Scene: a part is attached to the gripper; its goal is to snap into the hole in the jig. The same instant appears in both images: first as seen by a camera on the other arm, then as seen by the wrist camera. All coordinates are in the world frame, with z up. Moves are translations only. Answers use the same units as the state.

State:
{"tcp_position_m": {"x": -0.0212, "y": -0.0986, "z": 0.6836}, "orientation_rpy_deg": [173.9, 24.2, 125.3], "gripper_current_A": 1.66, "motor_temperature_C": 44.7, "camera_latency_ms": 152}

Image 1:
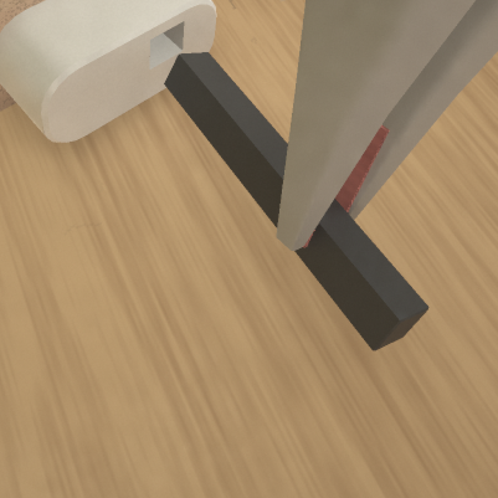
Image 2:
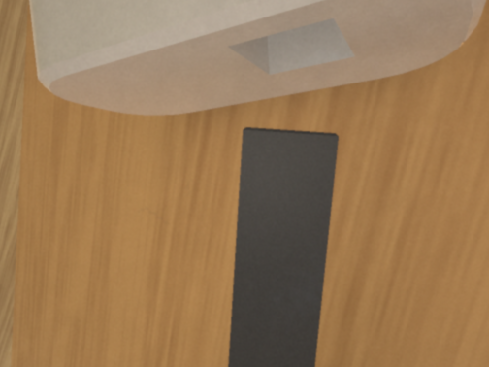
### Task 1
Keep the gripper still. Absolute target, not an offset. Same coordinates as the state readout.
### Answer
{"x": -0.0212, "y": -0.0986, "z": 0.6836}
